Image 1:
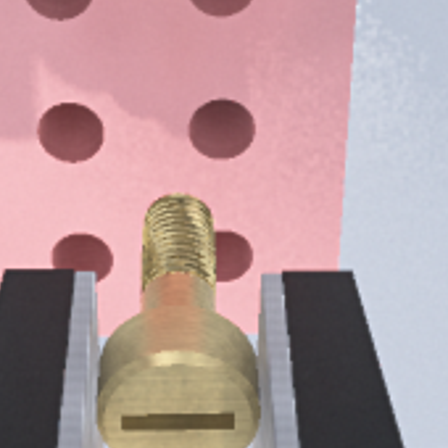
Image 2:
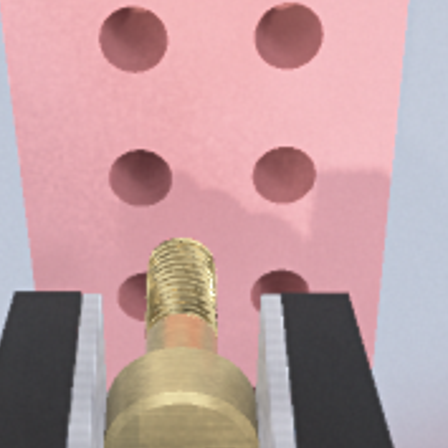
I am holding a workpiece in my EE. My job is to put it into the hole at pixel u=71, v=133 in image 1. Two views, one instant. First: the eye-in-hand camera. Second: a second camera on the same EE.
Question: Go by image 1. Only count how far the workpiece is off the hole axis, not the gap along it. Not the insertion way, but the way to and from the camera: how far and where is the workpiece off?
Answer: 1 mm too close to the camera

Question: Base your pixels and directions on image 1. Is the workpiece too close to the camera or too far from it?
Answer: Too close
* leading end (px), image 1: (178, 222)
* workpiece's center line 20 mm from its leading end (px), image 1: (178, 331)
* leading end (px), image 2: (181, 264)
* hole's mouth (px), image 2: (284, 175)
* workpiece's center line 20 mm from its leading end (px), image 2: (181, 370)
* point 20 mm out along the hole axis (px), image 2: (294, 261)
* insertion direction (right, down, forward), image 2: [0.00, -0.67, 0.74]
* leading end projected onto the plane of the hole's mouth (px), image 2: (181, 177)
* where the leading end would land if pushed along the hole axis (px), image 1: (178, 131)
